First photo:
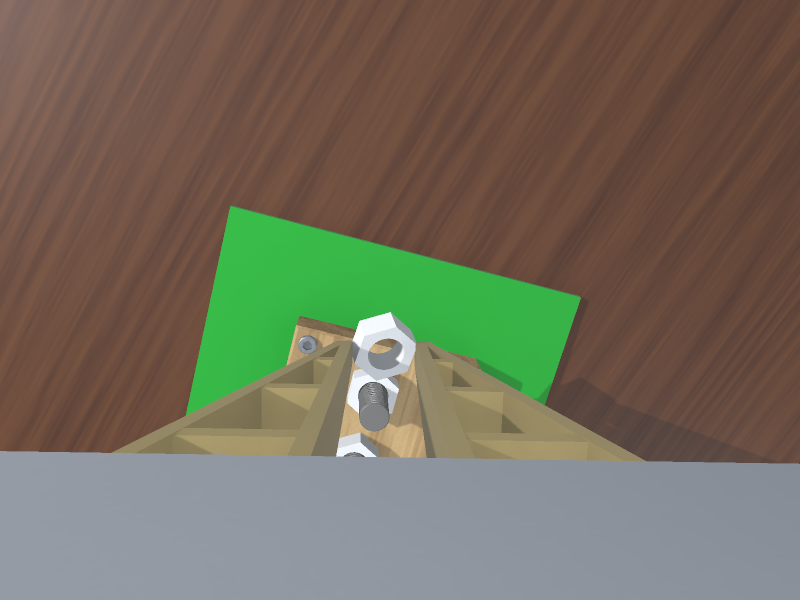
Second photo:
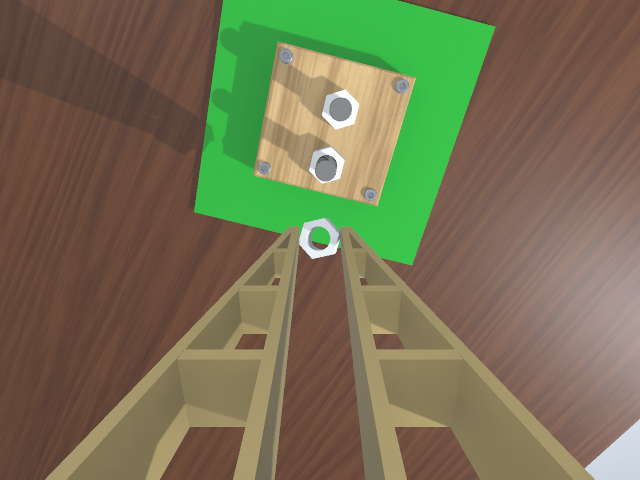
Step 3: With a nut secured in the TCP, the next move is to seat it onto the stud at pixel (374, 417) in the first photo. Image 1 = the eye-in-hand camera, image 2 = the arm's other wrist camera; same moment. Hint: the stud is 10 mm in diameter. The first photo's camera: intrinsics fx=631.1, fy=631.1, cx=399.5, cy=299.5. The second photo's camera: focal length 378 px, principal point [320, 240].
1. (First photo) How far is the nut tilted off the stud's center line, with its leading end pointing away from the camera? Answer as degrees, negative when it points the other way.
-17
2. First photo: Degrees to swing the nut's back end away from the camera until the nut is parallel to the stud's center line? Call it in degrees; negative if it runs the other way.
-17
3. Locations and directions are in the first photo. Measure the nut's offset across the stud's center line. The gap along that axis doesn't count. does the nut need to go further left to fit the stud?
yes
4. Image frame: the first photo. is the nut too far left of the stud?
no
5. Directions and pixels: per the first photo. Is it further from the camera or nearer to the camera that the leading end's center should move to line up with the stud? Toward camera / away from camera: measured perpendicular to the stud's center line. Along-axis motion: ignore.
further
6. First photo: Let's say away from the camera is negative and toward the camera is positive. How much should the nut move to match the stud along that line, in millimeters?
-29 mm
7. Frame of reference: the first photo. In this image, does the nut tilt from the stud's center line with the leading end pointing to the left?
yes
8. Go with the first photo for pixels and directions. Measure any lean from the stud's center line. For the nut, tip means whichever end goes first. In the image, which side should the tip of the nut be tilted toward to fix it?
Right
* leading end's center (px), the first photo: [380, 338]
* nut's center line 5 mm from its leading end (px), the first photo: [383, 347]
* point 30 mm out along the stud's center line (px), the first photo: [377, 462]
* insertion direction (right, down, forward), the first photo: [-0.06, -0.22, 0.97]
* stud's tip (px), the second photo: [325, 171]
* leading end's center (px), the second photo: [322, 237]
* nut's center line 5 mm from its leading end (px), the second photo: [319, 238]
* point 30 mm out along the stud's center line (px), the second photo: [323, 182]
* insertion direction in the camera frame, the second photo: [0.04, -0.32, 0.95]
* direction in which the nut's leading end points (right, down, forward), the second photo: [0.20, -0.04, 0.98]
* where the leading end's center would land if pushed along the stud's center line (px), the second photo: [322, 232]
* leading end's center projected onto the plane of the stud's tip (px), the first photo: [379, 330]
